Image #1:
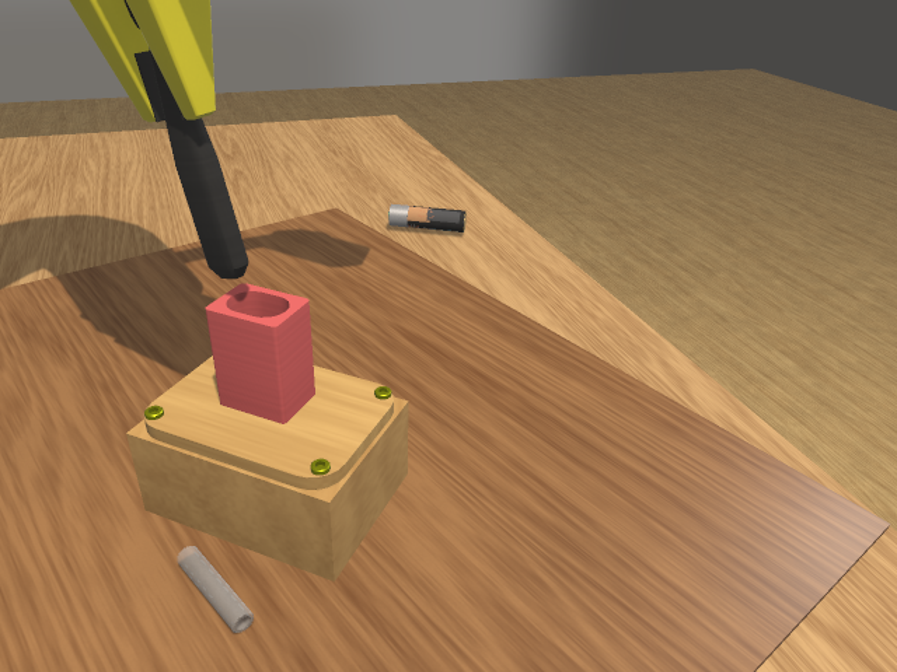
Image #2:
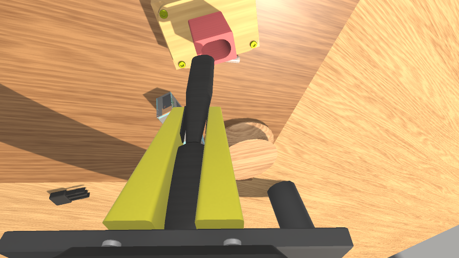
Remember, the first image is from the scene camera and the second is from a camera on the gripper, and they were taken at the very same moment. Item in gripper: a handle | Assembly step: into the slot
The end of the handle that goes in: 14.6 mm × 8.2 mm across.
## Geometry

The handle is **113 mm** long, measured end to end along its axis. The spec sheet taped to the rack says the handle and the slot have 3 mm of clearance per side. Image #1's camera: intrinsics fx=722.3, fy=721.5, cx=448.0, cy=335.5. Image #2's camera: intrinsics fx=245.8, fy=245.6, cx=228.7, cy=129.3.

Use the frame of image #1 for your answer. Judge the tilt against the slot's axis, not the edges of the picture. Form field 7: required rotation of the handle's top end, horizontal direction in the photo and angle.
Right, 9°
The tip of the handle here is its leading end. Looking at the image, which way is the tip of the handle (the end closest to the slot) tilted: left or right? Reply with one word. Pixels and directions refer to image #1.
right
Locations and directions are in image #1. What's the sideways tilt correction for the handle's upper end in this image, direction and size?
Right, 9°
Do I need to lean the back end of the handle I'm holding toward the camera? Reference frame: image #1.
Yes.
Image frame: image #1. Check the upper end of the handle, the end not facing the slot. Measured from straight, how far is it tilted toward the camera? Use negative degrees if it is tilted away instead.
-8°
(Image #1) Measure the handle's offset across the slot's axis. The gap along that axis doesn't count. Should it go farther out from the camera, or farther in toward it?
Farther in toward the camera, 7 mm.
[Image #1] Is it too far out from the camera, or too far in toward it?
Too far out from the camera, 7 mm.
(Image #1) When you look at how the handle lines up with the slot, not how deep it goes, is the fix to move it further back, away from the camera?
No
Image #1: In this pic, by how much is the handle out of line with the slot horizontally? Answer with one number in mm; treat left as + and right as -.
+7 mm
